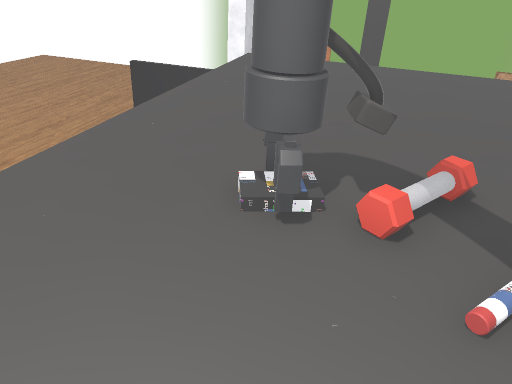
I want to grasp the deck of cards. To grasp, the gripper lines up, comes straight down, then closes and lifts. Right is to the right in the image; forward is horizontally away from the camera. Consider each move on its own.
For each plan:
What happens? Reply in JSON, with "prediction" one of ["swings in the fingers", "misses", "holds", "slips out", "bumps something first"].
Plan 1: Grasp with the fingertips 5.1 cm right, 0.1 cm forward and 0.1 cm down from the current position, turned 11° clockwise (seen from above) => {"prediction": "slips out"}
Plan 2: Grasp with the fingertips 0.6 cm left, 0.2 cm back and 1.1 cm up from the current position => {"prediction": "misses"}
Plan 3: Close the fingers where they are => {"prediction": "holds"}
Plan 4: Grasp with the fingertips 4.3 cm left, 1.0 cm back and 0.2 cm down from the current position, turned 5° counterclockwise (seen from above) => {"prediction": "holds"}
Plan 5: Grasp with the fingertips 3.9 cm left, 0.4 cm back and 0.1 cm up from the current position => {"prediction": "holds"}
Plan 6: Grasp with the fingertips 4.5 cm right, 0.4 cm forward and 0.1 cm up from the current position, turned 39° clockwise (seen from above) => {"prediction": "bumps something first"}
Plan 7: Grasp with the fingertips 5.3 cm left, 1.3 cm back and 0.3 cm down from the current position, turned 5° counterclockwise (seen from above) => {"prediction": "misses"}
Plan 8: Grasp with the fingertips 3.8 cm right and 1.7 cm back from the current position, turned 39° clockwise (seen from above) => {"prediction": "slips out"}
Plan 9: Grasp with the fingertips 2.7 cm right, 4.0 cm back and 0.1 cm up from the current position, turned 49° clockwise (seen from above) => {"prediction": "slips out"}
